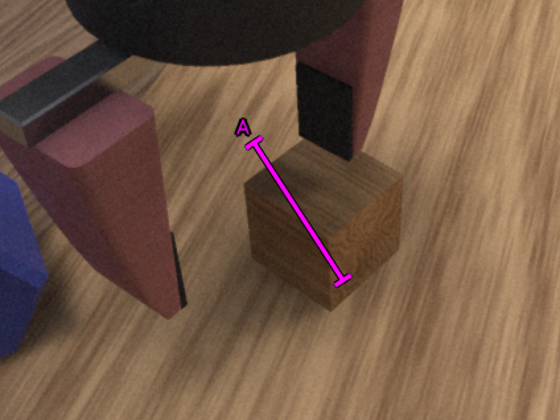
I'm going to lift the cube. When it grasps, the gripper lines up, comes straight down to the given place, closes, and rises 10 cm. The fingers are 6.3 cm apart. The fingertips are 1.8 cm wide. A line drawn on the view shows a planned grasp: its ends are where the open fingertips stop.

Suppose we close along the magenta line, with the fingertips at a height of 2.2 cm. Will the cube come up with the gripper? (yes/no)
yes
